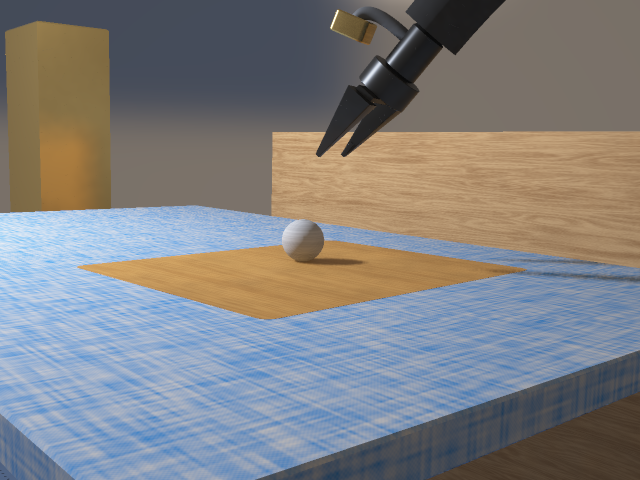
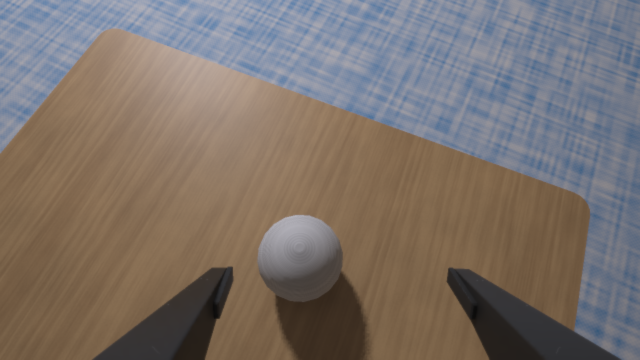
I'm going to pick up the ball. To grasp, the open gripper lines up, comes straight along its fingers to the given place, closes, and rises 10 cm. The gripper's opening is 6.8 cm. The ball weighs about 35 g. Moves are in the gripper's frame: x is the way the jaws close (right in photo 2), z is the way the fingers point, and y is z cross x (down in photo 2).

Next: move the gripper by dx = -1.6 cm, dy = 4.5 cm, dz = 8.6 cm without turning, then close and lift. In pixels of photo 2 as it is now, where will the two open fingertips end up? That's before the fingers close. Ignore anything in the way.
[237, 264] and [359, 265]

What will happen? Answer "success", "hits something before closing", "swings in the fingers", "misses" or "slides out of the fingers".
success

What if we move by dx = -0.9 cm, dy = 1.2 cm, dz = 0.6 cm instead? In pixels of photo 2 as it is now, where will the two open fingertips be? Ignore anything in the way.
[210, 295] and [409, 296]

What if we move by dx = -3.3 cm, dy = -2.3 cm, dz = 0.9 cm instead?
[132, 195] and [345, 197]

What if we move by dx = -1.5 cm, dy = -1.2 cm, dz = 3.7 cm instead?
[213, 198] and [383, 200]

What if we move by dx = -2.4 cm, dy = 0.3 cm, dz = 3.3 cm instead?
[187, 237] and [358, 238]

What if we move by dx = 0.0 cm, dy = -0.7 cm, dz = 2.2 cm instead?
[244, 226] and [429, 227]

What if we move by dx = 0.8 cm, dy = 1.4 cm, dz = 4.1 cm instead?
[272, 252] and [430, 254]

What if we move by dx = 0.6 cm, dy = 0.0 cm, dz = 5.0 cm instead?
[269, 214] and [423, 216]
